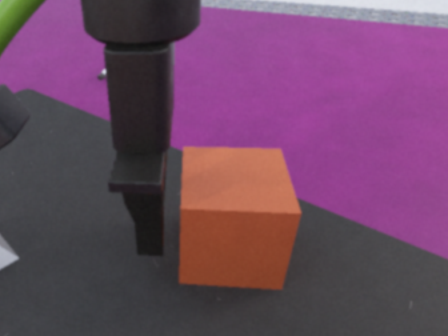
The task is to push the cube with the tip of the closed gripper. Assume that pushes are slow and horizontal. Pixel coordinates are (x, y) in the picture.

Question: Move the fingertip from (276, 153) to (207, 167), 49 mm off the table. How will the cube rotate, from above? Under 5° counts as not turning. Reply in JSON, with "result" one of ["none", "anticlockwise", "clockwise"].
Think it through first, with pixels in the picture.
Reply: In the picture, it goes mostly left.
The center of mass is at (230, 215). Projected to the push's height, it's at (233, 192).
The push's line passes above the center of mass.
Pushing left, above the center of mass, turns it counterclockwise.
Answer: {"result": "anticlockwise"}
